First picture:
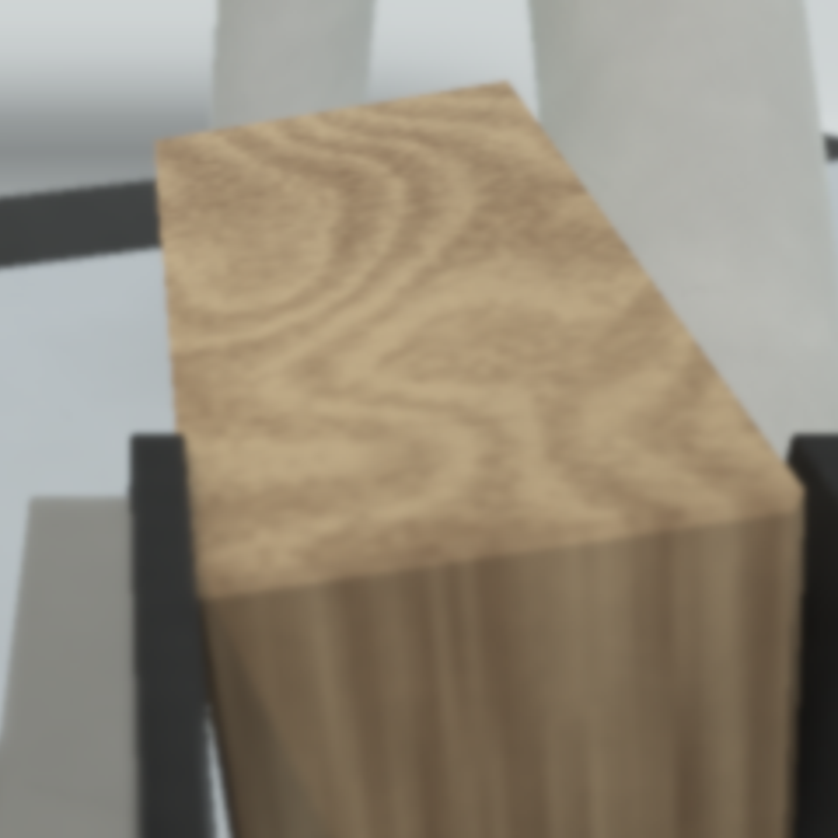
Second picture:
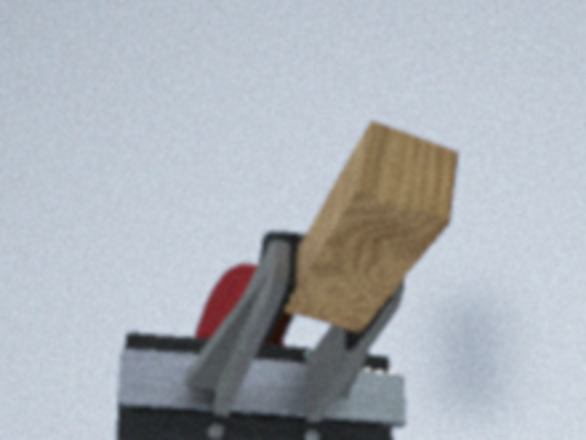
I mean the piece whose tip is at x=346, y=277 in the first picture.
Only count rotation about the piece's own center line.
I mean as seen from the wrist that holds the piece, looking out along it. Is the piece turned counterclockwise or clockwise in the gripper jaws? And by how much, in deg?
counterclockwise, 10°
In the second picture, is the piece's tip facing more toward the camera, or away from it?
toward
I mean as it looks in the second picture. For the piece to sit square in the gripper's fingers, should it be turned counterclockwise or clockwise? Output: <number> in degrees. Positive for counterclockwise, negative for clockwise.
+10
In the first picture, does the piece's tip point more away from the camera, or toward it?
away
